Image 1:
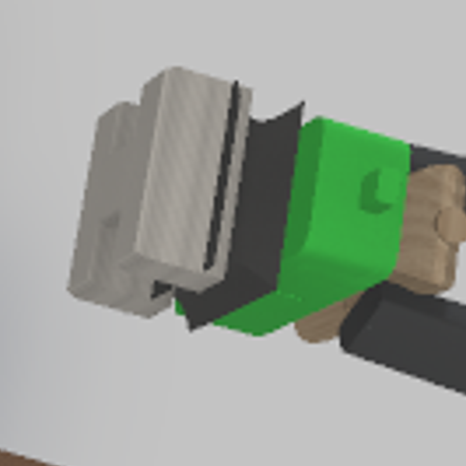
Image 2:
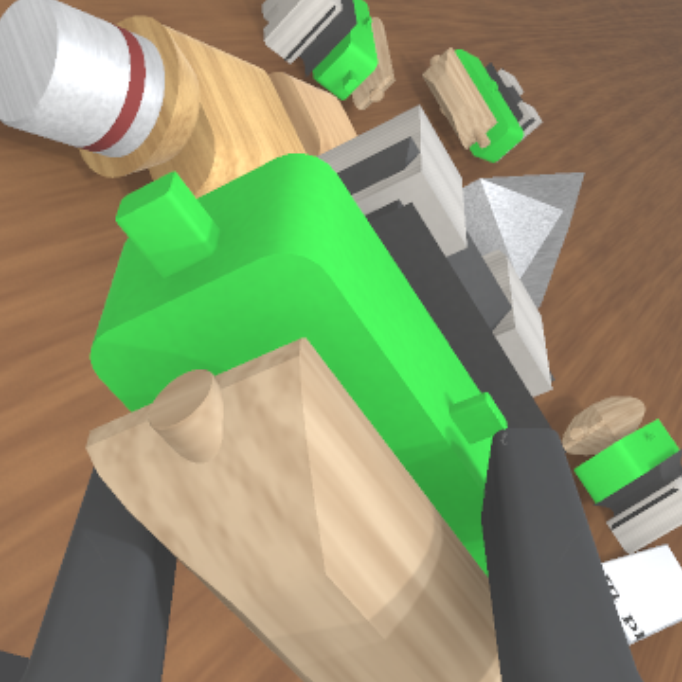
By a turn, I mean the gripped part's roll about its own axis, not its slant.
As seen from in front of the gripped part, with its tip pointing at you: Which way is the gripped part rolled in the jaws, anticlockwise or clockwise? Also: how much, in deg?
31° clockwise

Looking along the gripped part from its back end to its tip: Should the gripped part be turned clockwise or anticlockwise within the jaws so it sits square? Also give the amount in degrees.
31° clockwise

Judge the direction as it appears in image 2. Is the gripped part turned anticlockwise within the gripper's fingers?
Yes

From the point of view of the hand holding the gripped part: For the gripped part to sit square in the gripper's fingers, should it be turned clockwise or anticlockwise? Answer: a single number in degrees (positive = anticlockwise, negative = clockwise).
-31

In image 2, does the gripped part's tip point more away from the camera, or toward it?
Away
